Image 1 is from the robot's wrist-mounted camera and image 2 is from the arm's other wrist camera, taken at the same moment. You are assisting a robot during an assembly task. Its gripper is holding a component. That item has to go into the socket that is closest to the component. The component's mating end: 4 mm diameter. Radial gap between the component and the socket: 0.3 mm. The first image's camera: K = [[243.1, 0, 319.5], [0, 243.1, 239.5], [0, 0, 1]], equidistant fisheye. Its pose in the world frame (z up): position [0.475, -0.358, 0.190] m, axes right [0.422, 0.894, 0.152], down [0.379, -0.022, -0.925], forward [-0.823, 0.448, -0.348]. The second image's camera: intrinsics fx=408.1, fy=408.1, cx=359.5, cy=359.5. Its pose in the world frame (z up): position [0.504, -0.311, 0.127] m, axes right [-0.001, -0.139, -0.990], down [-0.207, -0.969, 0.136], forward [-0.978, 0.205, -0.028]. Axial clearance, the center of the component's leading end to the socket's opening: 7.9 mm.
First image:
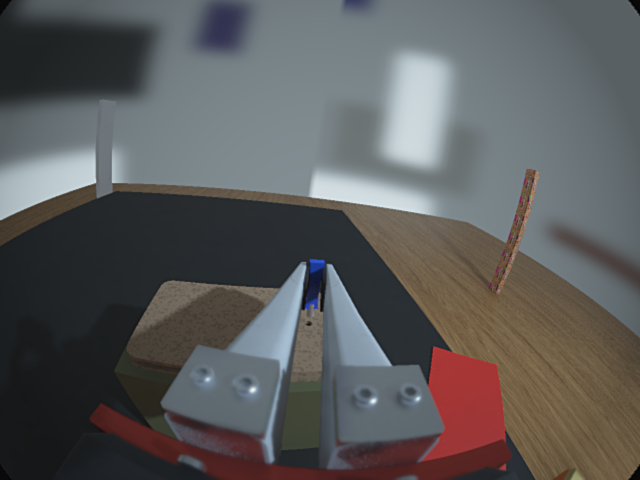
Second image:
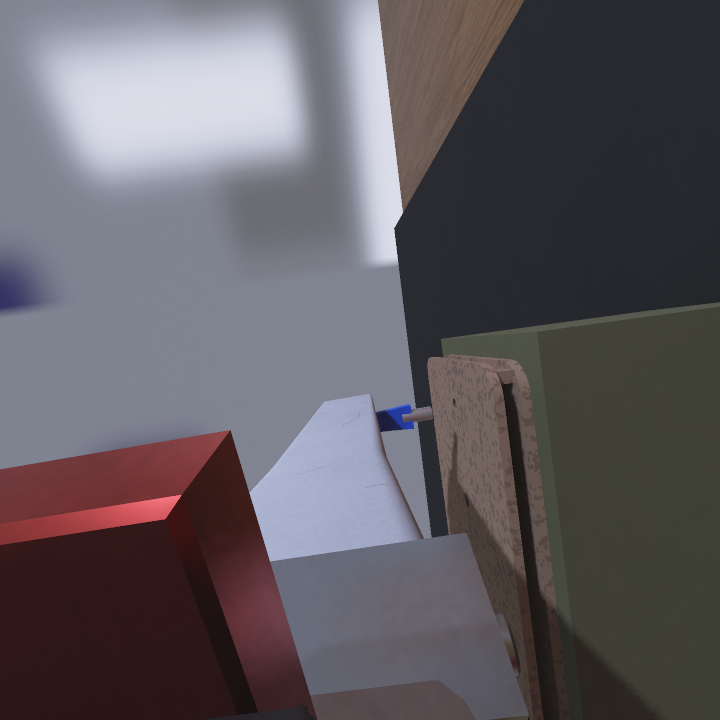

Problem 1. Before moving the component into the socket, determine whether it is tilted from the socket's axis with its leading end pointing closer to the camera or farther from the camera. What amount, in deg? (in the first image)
0.9 degrees farther
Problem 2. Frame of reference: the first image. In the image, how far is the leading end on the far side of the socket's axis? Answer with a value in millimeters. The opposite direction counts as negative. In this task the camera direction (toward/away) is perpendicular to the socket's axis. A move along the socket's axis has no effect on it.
-2.2
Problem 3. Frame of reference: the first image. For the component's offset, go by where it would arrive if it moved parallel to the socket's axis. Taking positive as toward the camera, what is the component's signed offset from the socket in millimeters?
+2.2 mm
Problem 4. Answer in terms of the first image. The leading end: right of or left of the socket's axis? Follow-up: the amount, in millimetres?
0.1 mm left
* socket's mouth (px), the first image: [308, 323]
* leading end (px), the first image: [309, 315]
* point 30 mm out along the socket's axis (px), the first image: [315, 280]
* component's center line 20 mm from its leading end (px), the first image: [313, 286]
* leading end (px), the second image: [431, 412]
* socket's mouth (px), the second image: [454, 405]
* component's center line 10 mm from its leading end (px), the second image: [399, 418]
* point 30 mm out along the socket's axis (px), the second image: [358, 419]
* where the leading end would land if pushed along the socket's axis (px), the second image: [456, 409]
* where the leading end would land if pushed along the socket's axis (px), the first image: [308, 325]
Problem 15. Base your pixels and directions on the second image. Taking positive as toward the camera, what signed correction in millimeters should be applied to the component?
-2.0 mm
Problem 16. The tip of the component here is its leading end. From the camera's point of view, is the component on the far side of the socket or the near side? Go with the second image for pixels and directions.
The near side
